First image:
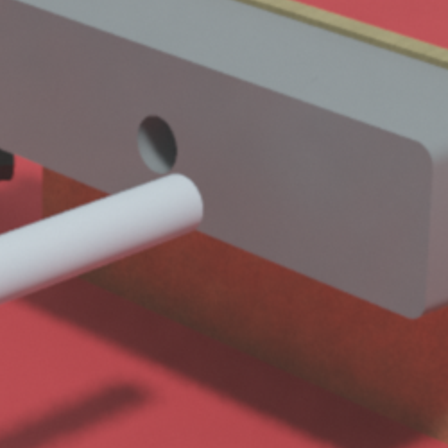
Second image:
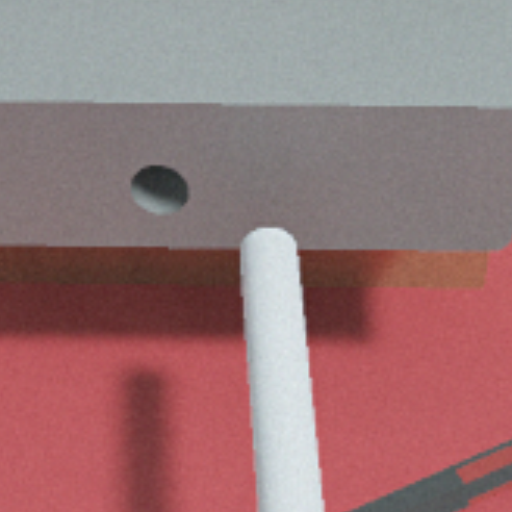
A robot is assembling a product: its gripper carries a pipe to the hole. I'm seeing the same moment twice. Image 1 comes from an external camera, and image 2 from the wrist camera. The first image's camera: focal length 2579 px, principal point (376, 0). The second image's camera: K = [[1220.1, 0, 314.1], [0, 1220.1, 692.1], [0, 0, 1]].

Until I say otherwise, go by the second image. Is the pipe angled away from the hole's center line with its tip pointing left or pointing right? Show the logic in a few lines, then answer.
Tip at (268, 250)
30 mm back along its center line: (281, 400)
If it were straight, that would be at (261, 401)
The difference has a component of 19.6 px right
At about 7.08 px/mm, that's 19.6 / 7.08 = 2.8 mm
Its back end leans asin(2.8 / 30) = 5° that way, so its tip points left
=> Left
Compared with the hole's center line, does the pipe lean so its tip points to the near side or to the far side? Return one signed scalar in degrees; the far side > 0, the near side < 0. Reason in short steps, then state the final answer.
If it were straight, the pipe would be seen about 42° from end-on
It's seen about 42° from end-on
Its back end leans 42 - 42 = 0°
=> 0
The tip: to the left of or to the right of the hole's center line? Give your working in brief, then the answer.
Tip at (268, 250), hole at (159, 190)
Gap along the axis ≈ 10.7 mm
Pushed straight in, it lands at (270, 202)
Its miss has a component of 111.2 px right
Scale that way ≈ 6.44 px/mm
Offset = 111.2 / 6.44 = 17.3 mm
=> Right
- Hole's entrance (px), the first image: (157, 144)
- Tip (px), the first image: (180, 203)
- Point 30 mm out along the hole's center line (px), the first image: (1, 187)
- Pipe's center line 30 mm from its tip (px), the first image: (32, 258)
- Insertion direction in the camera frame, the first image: [0.69, -0.17, 0.70]
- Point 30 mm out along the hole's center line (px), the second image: (144, 332)
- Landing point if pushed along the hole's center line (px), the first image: (233, 187)
